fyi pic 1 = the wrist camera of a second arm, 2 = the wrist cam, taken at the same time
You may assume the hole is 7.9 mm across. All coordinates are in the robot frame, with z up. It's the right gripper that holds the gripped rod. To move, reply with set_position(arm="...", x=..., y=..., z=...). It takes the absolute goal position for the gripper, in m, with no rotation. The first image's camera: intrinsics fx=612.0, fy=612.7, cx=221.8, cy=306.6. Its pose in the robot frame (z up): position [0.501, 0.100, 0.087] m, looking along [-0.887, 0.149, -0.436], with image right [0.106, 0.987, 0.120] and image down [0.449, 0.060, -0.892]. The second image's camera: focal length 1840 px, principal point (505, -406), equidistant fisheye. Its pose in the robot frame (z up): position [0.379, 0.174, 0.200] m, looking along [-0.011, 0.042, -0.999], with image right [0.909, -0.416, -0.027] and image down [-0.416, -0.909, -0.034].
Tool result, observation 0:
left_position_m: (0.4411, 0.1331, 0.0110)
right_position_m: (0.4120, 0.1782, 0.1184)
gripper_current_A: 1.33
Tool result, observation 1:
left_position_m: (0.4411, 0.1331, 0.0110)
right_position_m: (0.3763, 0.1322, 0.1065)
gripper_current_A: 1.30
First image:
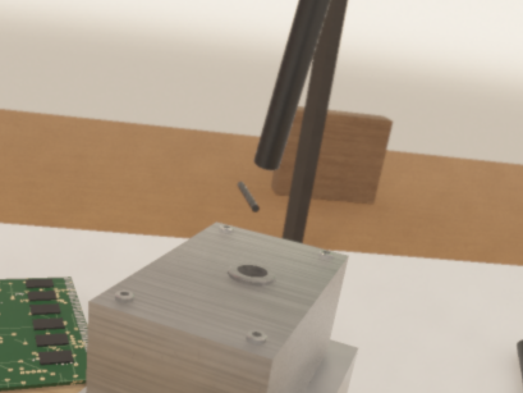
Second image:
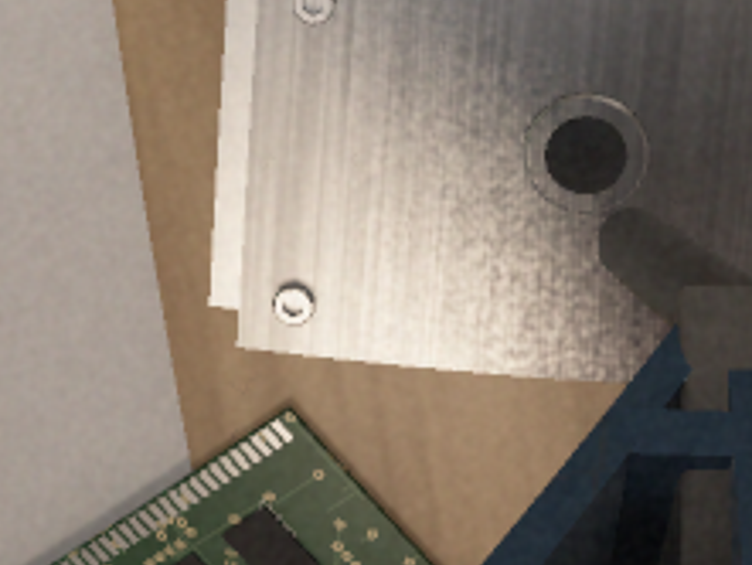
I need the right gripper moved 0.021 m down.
set_position(arm="right", x=0.3763, y=0.1322, z=0.0855)
